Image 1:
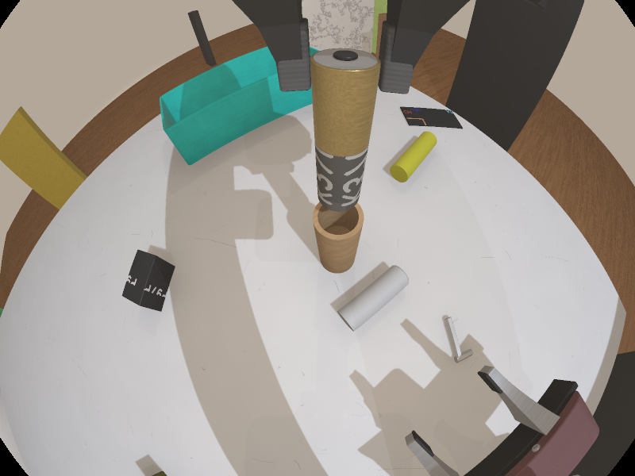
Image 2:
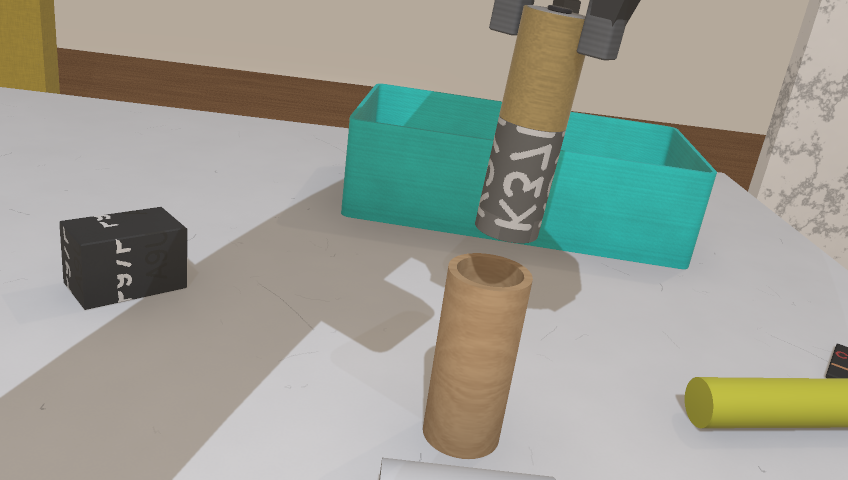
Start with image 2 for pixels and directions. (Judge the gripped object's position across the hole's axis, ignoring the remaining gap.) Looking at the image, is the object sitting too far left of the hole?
No
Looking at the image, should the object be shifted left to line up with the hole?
Yes
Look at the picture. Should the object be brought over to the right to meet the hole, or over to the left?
left
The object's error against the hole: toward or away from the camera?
Away
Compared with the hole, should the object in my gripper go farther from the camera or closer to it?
It should go closer to the camera.
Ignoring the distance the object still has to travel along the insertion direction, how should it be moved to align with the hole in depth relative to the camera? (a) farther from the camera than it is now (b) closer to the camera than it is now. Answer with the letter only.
b
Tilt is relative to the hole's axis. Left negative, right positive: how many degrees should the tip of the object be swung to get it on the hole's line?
3°
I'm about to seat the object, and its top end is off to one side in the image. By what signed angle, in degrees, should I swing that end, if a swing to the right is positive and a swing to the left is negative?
-3°
